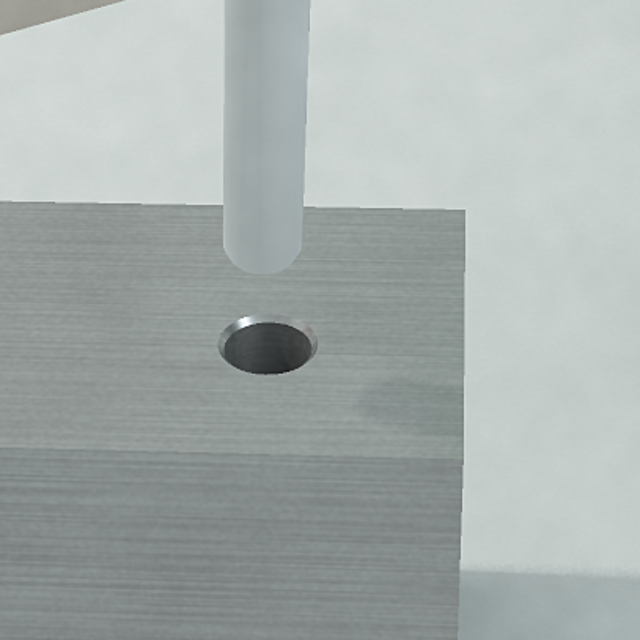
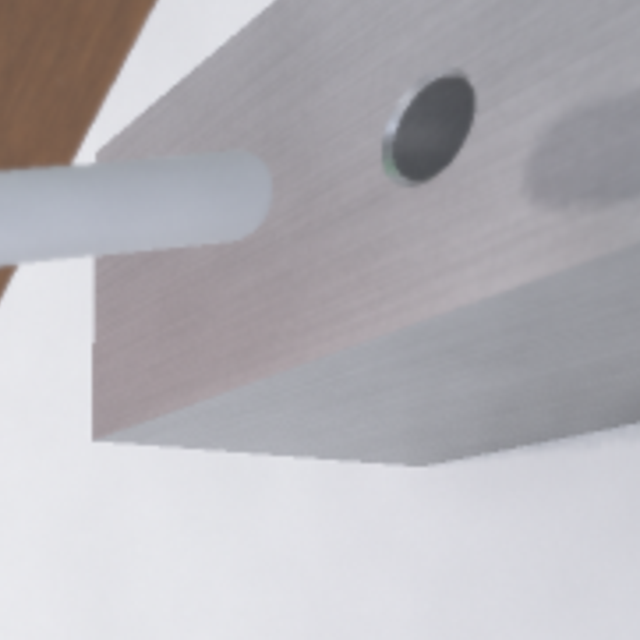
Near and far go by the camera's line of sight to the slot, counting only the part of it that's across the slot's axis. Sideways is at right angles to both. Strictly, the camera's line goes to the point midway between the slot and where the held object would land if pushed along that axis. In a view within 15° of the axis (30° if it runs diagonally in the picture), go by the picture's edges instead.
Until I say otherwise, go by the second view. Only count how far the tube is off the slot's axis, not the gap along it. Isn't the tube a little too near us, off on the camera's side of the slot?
Yes
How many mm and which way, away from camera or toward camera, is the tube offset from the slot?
4 mm toward the camera.
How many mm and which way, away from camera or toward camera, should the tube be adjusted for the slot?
4 mm away from the camera.
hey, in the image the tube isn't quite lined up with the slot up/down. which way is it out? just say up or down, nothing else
down
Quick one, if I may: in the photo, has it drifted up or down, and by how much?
Down, 7 mm
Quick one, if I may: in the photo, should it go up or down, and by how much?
Up, 7 mm
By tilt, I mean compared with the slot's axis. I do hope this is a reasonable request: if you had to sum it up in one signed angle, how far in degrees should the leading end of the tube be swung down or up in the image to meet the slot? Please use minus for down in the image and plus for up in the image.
-9°
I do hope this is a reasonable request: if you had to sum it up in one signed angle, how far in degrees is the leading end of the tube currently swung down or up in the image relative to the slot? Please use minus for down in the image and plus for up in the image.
+9°
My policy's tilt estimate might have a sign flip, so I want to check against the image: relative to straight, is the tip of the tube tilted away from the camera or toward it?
The tip is tilted away from the camera.
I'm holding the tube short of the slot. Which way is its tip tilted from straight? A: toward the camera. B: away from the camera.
B
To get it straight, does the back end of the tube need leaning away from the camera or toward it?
Away from the camera
